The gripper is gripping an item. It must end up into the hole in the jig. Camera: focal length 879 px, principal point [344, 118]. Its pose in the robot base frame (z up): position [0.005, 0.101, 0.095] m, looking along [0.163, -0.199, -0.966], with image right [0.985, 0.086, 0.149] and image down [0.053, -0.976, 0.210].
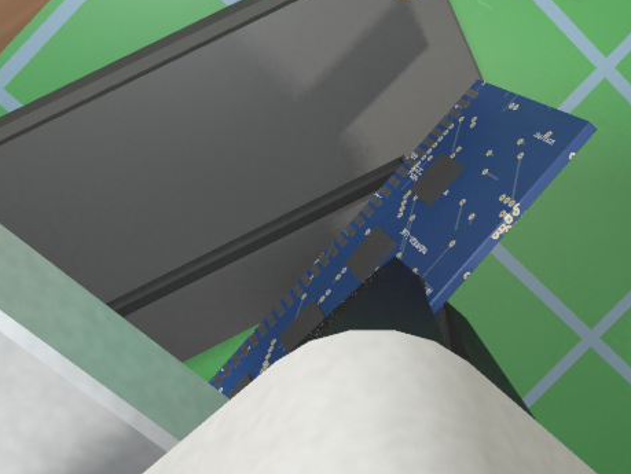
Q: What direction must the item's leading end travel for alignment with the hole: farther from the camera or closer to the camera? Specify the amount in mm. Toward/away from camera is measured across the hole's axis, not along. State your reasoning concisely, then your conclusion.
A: Leading end at [338, 242], hole at [233, 253]
Gap along the axis ≈ 20.8 mm
Pushed straight in, it lands at [321, 201]
Its miss has a component of 29.6 px closer to the camera
Scale that way ≈ 5.34 px/mm
Offset = 29.6 / 5.34 = 5.5 mm
Answer: farther, 5.5 mm

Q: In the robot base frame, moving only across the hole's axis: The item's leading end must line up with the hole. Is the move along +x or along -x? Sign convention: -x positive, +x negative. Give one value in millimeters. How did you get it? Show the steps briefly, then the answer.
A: Move right ≈ -17.1 mm, along [0.96, 0.28, 0.00]
Move farther from the camera ≈ 5.5 mm, along [0.28, -0.96, 0.00]
x: -17.1 × 0.96 + 5.5 × 0.28 = -14.9 mm
Answer: 14.9

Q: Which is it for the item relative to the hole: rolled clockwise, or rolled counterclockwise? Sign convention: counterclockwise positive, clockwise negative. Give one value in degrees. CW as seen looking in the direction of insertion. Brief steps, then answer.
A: Across its leading end, its midline runs from [198, 399] to [475, 88]
Matched to the hole, that would run from [150, 348] to [511, 144]
So it's rolled about 21° counterclockwise
Answer: 21

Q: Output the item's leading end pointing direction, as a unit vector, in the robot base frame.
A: [-0.14, -0.01, -0.99]

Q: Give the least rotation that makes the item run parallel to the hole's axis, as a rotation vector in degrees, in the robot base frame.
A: [1, -8, 0]

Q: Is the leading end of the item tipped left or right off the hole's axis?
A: left
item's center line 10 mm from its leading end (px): [357, 265]
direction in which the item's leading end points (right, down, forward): [-0.28, -0.20, 0.94]
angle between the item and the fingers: 19°
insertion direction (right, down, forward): [-0.15, -0.21, 0.97]
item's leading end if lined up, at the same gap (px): [237, 301]
